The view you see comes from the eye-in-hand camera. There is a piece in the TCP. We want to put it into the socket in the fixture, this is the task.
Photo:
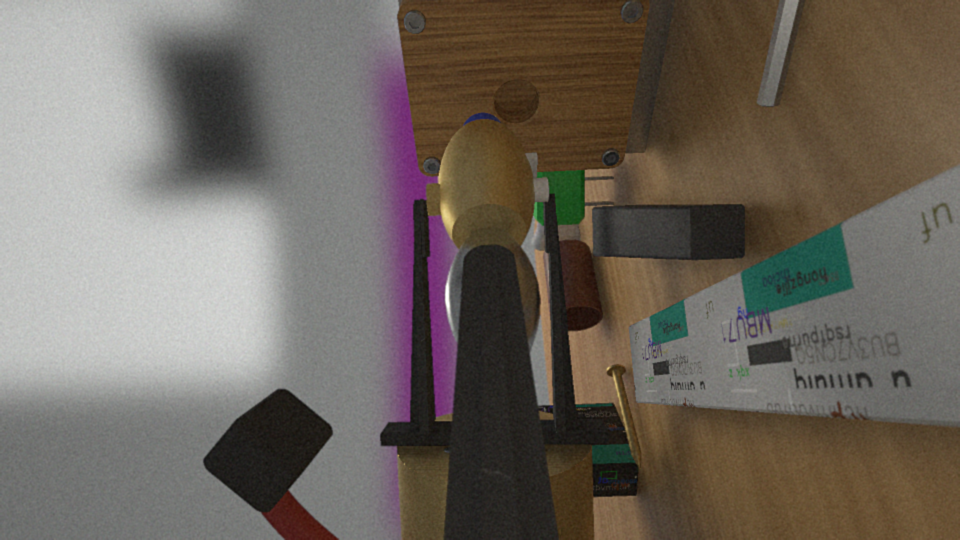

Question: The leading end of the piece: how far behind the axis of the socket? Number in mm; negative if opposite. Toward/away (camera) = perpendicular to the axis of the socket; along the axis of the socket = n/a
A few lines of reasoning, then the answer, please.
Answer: Tip at [482, 130], socket at [516, 103]
Gap along the axis ≈ 10.8 mm
Pushed straight in, it lands at [482, 115]
Its miss has a component of 8.4 px away from the viewer
Scale that way ≈ 2.7 px/mm
Offset = 8.4 / 2.7 = 3.1 mm
So: 3.1

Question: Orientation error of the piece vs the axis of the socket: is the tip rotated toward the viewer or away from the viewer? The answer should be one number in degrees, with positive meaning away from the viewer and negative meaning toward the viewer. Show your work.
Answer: If it were straight, the piece would be seen about 27° from end-on
It's seen about 30° from end-on
Its back end leans 30 - 27 = 3° away from the viewer, so its tip points toward the viewer
So: -3

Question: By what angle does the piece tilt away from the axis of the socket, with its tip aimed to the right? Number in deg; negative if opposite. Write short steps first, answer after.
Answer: Tip at [482, 130]
50 mm back along its center line: [488, 226]
If it were straight, that would be at [486, 220]
The difference has a component of 1.8 px to the right
At about 3.75 px/mm, that's 1.8 / 3.75 = 0.5 mm
Its back end leans asin(0.5 / 50) = 1° that way, so its tip points to the left
So: -1
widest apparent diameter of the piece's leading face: 38 px
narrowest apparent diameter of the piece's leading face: 34 px
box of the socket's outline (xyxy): [494, 81, 539, 124]
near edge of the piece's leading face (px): [480, 112]
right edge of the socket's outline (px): [539, 100]
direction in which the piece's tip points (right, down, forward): [-0.03, -0.71, 0.71]
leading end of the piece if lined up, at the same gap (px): [518, 117]
